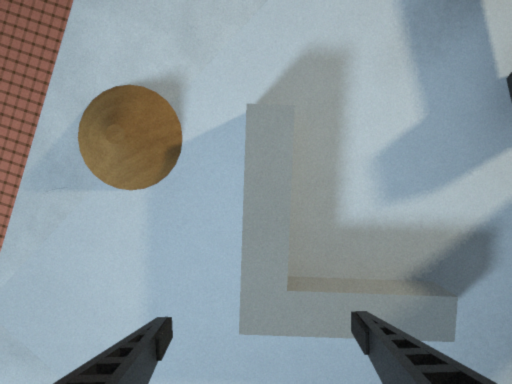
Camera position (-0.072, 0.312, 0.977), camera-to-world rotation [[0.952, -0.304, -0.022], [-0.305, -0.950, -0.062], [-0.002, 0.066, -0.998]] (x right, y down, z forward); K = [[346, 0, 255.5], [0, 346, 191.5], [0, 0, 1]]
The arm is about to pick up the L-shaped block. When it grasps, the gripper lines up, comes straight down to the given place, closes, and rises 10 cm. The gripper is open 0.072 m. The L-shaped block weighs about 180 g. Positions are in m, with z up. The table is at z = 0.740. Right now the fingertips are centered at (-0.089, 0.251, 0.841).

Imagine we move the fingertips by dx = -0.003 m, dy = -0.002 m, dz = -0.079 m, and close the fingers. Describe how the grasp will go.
It's held firmly, and lifts cleanly.

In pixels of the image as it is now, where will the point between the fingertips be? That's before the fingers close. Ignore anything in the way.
(256, 273)

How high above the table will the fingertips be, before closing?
0.022 m

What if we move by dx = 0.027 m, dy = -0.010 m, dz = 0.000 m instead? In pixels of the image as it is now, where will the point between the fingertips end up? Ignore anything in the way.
(332, 326)

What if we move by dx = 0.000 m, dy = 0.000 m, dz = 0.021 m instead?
(263, 350)
